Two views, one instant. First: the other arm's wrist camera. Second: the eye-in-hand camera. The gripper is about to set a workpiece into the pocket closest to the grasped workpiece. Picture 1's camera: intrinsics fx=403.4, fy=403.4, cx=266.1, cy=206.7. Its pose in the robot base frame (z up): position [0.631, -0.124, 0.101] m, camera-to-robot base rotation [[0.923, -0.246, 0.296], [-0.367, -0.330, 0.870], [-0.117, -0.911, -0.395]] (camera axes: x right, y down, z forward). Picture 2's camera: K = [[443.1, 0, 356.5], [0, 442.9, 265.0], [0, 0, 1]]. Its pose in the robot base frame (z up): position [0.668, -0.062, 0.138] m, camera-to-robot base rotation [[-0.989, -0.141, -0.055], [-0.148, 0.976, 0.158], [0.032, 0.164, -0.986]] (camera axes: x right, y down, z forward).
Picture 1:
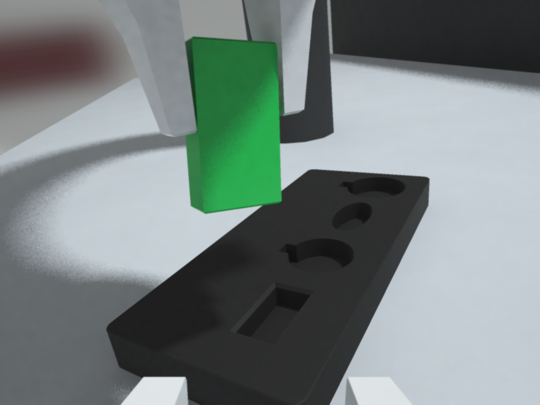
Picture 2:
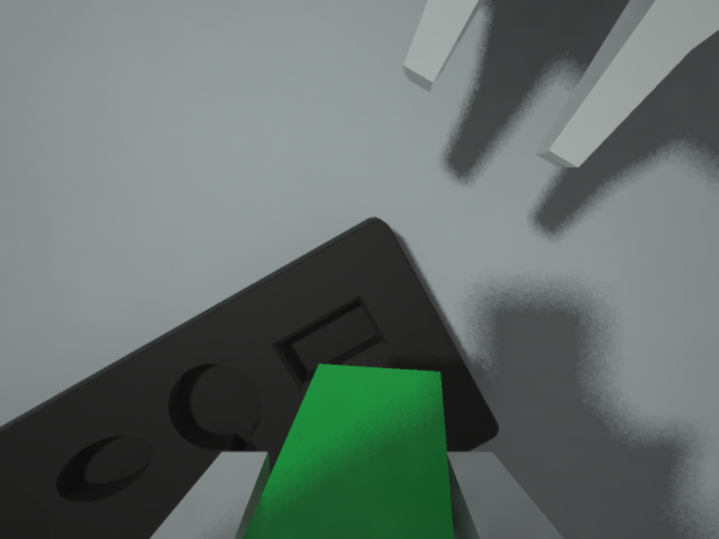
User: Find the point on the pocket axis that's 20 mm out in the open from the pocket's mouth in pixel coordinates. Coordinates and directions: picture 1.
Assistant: (267, 258)
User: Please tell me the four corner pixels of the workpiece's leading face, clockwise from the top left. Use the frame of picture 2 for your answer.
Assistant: (322, 365), (437, 372), (435, 414), (323, 405)
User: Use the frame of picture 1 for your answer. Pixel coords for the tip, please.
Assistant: (236, 205)
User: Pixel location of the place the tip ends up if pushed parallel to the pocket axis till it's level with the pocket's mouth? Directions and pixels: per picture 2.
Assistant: (366, 321)
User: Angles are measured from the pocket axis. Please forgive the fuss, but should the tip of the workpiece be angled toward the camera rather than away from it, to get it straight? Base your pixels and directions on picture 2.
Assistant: No
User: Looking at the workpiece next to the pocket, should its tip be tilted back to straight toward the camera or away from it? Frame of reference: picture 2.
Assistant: Its tip should be tilted back away from the camera.
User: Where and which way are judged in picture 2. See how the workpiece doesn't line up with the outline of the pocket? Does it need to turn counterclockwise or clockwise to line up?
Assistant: counterclockwise
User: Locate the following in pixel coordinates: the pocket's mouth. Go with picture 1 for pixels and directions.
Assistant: (274, 310)
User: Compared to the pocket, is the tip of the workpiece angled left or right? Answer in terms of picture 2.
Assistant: Right.
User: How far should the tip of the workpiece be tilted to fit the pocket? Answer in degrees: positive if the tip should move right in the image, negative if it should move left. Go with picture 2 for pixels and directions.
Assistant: -9.9°
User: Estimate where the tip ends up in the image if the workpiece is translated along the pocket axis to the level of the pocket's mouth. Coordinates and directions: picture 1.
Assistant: (257, 334)
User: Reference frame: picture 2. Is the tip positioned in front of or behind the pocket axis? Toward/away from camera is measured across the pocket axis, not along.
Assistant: In front
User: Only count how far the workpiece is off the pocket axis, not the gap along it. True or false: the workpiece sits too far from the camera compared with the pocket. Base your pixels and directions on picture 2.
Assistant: False
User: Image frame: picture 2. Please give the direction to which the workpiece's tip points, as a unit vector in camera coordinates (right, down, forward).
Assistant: [0.14, -0.29, 0.95]
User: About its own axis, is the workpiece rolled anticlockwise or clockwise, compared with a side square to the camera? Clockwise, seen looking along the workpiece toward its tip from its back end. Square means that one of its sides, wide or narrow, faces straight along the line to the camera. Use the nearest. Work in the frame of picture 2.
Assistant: Anticlockwise
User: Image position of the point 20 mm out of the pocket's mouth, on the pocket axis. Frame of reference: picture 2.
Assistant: (327, 372)
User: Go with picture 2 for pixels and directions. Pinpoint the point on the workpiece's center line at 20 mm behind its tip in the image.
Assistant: (366, 466)
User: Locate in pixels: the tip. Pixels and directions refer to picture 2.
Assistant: (378, 389)
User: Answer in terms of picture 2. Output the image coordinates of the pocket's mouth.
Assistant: (329, 344)
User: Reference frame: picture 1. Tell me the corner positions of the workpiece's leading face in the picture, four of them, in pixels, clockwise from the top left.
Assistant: (193, 207), (263, 198), (279, 203), (205, 213)
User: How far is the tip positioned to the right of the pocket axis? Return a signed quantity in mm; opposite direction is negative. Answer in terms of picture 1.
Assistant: -6.7
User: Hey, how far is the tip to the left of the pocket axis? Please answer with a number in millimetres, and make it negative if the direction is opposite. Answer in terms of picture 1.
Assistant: 6.7
